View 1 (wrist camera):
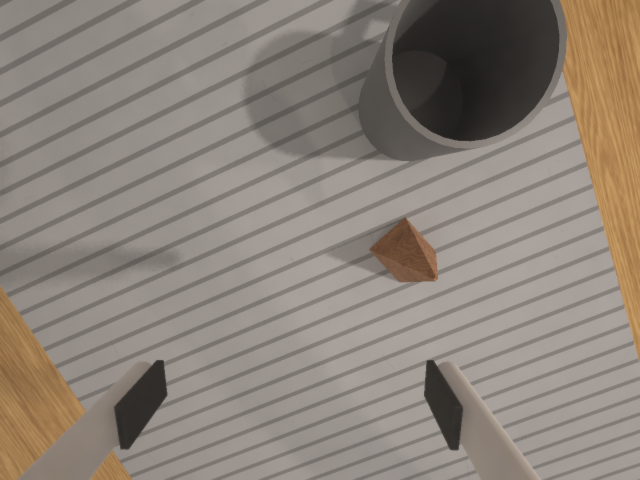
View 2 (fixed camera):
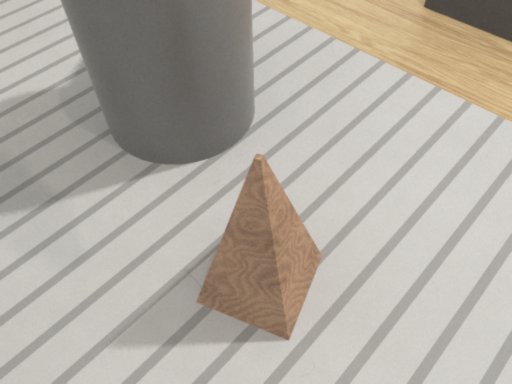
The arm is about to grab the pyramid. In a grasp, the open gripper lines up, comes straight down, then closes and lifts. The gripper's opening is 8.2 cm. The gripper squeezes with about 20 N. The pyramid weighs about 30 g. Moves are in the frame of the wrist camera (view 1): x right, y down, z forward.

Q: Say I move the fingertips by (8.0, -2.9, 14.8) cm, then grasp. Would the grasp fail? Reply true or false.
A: false

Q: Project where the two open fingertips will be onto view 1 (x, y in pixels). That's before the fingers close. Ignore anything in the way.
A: (358, 257) and (459, 257)

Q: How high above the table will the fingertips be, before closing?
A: 2.4 cm
